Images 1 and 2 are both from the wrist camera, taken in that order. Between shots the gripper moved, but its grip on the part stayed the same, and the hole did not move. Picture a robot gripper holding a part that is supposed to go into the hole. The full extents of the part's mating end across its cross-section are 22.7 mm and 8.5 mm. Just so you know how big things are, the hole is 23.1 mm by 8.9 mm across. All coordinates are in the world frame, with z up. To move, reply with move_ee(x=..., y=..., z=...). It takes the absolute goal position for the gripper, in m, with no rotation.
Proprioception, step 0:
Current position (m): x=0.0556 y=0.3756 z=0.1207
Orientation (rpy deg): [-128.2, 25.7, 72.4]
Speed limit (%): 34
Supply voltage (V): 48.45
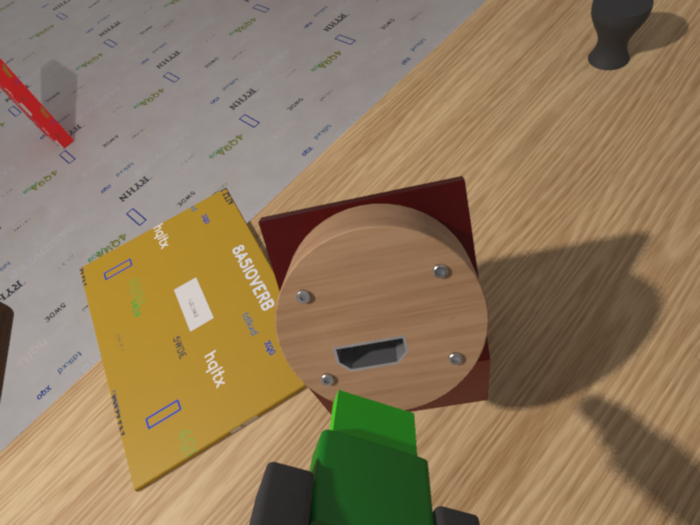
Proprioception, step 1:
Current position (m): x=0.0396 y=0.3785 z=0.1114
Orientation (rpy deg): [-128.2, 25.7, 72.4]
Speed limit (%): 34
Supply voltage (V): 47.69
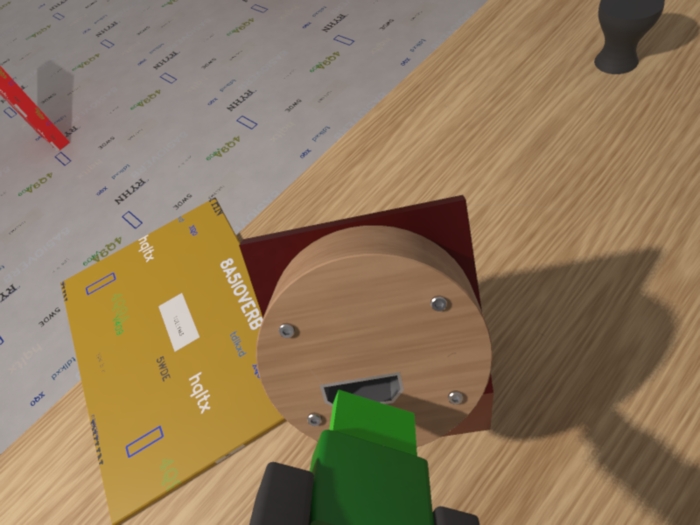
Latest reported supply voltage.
47.69 V

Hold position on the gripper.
move_ee(x=0.0396, y=0.3785, z=0.1114)
